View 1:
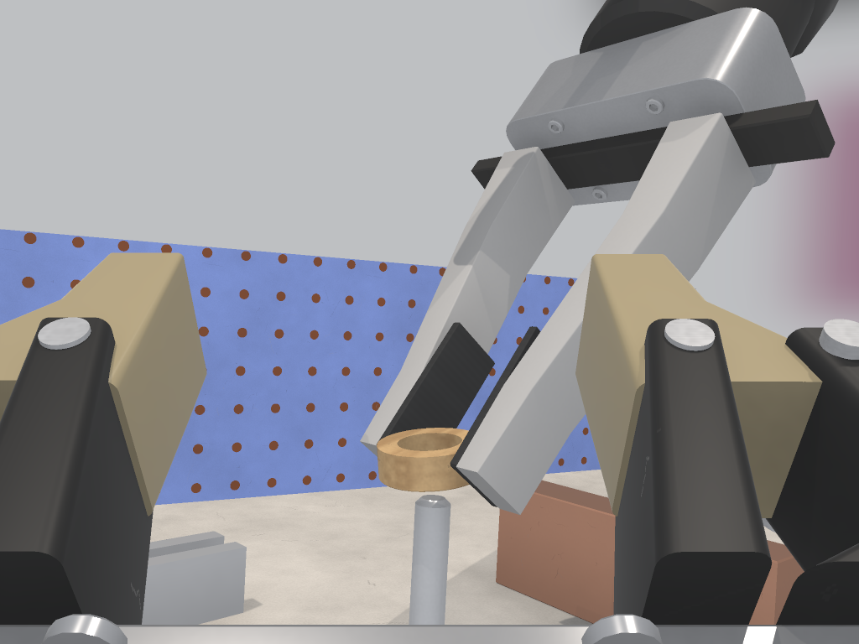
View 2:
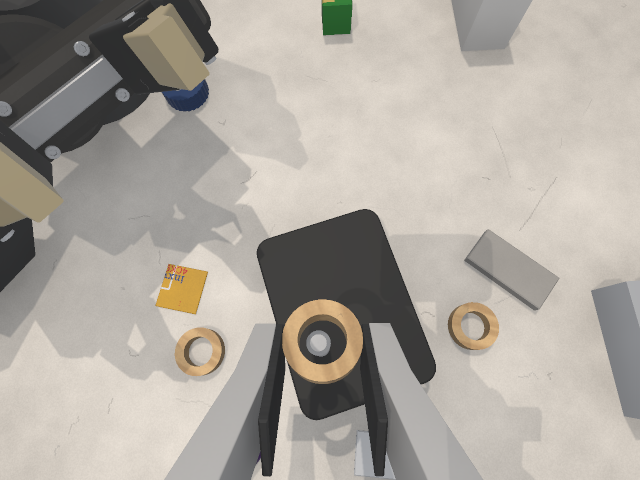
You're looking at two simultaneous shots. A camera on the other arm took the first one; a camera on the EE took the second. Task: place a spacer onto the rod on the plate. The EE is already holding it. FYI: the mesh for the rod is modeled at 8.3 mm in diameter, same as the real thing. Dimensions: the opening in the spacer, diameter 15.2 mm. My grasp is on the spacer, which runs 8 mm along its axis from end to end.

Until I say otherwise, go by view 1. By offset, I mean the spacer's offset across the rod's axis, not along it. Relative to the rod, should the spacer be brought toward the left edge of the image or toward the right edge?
It should be brought toward the right edge.
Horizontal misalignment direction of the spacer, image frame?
left
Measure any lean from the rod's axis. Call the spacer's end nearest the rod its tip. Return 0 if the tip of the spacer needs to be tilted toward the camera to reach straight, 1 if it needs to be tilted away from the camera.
0
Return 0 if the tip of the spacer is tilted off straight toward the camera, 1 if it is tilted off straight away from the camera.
1
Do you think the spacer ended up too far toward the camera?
No
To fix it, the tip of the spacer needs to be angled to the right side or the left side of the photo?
It needs to be angled to the left side.
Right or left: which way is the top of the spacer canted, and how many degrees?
Left, 6 degrees
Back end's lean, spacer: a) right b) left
b
